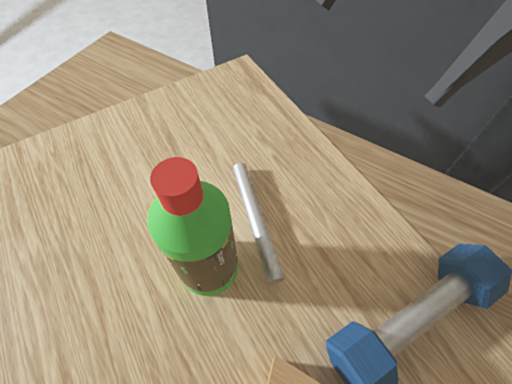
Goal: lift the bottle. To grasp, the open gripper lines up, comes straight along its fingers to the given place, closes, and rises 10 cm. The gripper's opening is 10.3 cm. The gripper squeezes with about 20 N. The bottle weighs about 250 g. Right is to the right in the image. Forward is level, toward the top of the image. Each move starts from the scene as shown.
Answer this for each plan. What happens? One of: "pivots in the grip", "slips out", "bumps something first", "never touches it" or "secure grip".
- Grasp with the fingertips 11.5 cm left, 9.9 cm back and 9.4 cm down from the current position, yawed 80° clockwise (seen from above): slips out
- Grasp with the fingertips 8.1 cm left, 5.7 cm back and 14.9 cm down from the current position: never touches it
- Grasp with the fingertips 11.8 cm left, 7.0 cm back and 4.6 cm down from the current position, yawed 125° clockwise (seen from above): secure grip
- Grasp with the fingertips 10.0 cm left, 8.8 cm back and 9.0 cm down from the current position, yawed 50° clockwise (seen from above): slips out
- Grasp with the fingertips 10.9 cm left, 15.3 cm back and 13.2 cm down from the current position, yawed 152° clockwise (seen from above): never touches it
